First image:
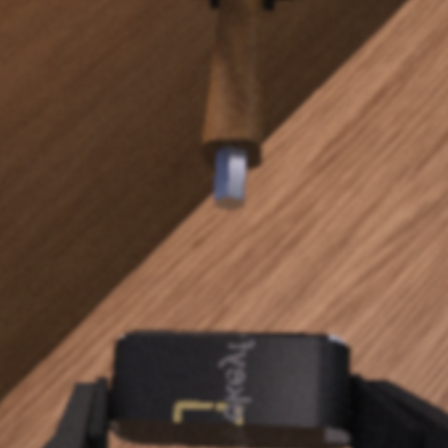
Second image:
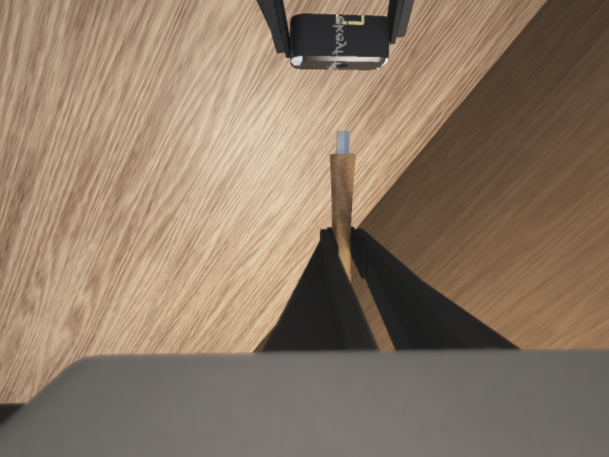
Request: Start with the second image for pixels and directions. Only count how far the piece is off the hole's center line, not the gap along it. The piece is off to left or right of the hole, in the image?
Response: Right
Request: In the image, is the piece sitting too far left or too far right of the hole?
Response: Right
